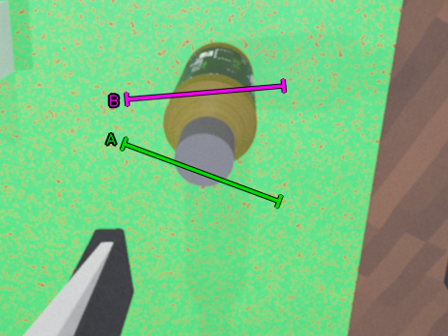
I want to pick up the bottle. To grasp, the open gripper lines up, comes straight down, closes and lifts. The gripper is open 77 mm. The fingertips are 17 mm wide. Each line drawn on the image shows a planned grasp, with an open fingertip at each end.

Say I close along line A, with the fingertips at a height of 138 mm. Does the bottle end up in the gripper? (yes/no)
no
